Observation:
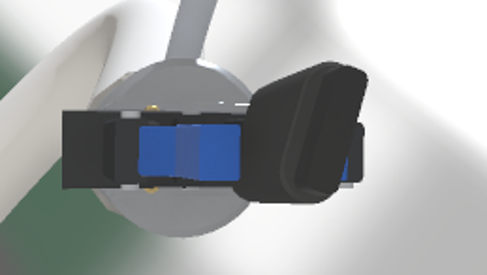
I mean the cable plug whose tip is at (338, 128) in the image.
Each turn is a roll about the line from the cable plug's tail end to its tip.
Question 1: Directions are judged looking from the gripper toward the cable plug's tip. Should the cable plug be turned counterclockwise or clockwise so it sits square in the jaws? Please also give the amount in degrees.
17° clockwise
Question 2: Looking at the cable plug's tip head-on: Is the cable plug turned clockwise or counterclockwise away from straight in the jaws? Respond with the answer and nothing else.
Clockwise
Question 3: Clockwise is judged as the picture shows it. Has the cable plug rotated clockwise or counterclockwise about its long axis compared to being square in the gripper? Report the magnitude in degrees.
17° clockwise
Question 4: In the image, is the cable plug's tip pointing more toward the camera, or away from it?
Toward
